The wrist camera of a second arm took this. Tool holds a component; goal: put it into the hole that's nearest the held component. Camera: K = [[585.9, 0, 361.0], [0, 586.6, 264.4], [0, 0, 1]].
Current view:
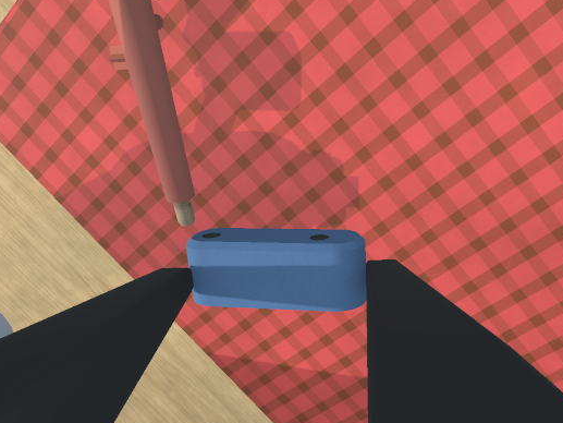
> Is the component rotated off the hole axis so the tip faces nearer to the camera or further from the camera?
further

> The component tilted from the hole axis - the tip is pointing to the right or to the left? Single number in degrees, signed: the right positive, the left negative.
6

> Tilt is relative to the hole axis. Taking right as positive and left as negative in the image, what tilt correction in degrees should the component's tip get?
-6°

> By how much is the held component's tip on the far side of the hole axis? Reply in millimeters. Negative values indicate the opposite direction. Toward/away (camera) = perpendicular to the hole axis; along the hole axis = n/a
2.7

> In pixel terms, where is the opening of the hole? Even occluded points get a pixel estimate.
(211, 235)

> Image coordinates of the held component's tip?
(187, 223)

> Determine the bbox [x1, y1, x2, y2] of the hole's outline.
[201, 232, 221, 238]

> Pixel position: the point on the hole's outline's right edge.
(221, 234)

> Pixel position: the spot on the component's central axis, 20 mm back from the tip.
(167, 144)

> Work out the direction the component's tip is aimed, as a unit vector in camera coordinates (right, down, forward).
[0.09, 0.87, 0.49]

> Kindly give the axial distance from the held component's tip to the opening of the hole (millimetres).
3.0 mm

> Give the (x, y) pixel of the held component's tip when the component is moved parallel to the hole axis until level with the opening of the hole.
(189, 235)

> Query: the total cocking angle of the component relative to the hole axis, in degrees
11°
